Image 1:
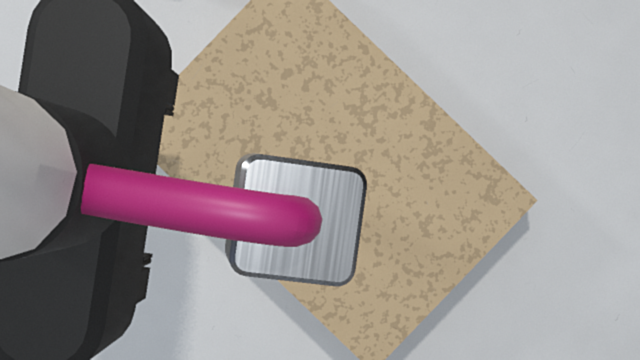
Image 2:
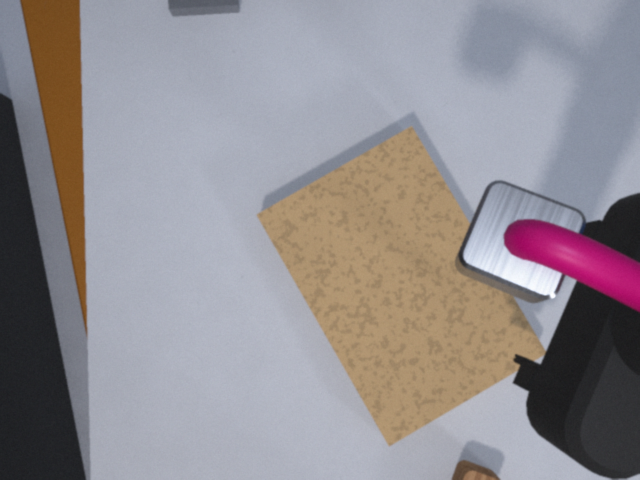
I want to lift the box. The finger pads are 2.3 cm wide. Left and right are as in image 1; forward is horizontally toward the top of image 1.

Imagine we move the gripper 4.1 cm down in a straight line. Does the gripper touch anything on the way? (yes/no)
yes
